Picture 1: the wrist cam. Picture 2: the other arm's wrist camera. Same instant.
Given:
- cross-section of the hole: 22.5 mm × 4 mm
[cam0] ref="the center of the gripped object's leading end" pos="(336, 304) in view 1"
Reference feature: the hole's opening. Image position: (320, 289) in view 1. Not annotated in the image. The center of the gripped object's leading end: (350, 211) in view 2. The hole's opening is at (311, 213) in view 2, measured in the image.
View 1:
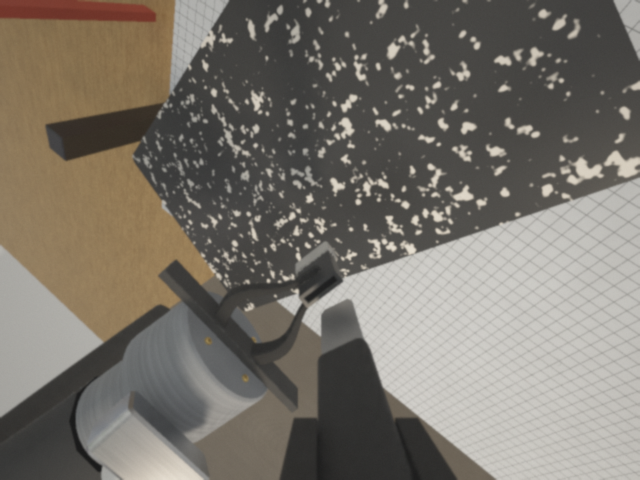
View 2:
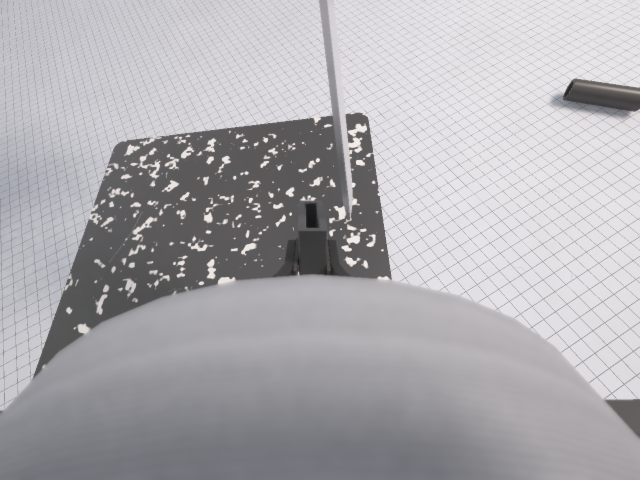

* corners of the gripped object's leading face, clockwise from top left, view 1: (324, 309), (347, 298), (348, 300), (325, 311)
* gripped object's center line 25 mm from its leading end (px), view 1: (338, 320)
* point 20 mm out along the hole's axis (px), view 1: (323, 305)
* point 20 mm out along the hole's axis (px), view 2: (311, 156)
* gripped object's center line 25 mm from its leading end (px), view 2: (342, 139)
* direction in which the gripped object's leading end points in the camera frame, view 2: [0.15, 0.88, 0.44]
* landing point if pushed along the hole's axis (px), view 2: (350, 212)
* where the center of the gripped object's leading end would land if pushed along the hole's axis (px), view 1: (336, 304)
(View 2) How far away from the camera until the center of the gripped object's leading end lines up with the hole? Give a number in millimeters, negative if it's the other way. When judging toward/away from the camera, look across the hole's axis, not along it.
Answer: -2.5
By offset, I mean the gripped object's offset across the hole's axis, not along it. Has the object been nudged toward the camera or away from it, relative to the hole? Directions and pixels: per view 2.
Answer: Away from it
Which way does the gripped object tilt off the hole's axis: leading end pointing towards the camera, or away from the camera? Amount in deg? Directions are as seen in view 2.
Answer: 1° towards
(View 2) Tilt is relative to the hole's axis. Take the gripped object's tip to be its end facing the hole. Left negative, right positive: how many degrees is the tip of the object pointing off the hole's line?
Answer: 9°
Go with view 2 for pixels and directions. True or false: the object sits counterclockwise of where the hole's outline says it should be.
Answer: False.
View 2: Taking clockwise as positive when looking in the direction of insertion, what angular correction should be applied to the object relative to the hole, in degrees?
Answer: -11°
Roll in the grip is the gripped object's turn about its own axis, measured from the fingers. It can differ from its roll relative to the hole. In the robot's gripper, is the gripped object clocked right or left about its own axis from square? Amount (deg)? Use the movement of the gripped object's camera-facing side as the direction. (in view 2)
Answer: 27° right
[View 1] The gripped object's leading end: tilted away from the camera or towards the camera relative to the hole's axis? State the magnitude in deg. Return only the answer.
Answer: 9° away
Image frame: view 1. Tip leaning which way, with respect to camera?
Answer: Away from the camera.
